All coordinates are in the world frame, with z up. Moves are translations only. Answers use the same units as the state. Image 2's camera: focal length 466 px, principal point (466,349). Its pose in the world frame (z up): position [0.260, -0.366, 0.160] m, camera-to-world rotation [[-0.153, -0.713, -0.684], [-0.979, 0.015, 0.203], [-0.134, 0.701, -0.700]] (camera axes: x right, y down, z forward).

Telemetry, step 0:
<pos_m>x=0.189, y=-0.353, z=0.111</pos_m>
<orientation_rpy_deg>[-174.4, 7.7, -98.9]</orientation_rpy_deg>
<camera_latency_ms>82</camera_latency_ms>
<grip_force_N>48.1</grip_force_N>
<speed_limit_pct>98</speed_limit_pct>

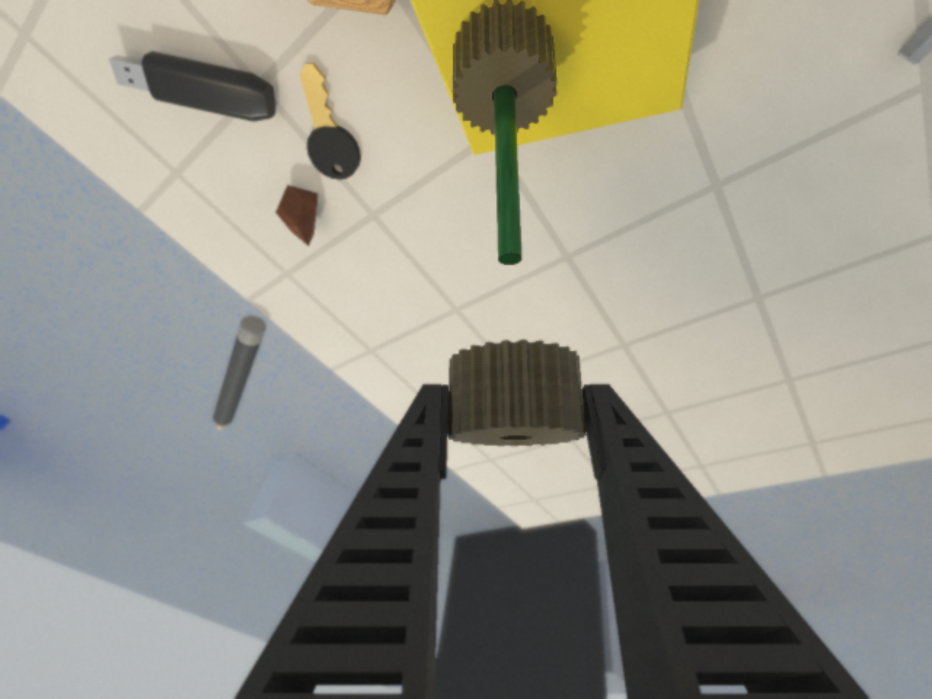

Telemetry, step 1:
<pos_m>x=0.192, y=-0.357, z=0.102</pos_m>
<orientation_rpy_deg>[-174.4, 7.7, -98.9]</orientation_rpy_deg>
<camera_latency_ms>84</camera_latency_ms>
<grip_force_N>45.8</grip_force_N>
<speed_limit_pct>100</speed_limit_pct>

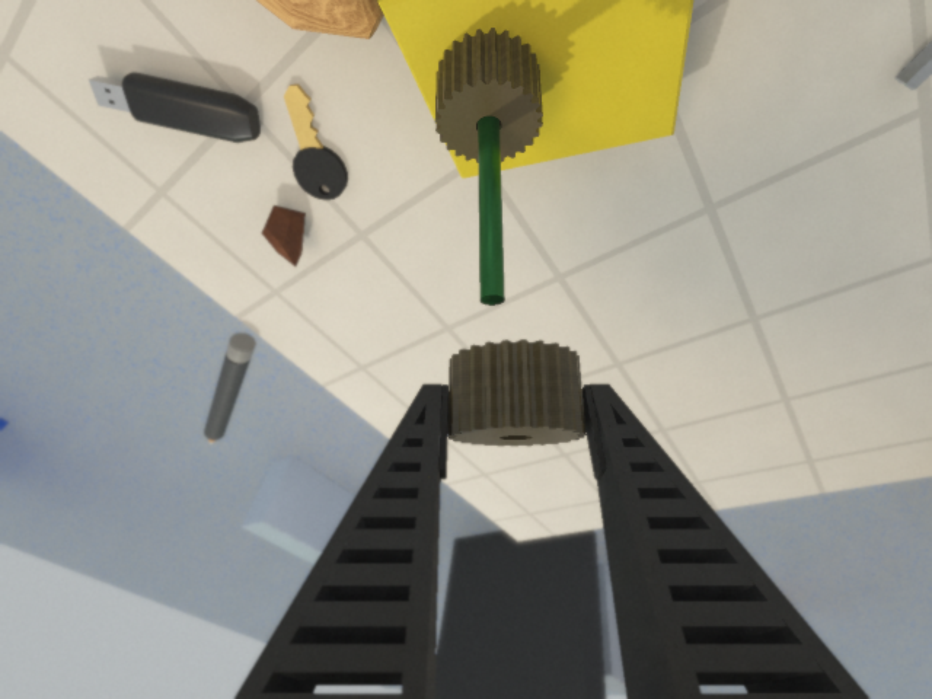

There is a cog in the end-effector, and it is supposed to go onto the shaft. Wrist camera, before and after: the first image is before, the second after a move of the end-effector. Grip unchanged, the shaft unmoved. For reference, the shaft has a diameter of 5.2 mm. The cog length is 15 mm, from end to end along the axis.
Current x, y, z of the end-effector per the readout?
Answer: x=0.192, y=-0.357, z=0.102
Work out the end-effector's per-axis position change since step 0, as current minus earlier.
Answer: x=0.003, y=-0.004, z=-0.009
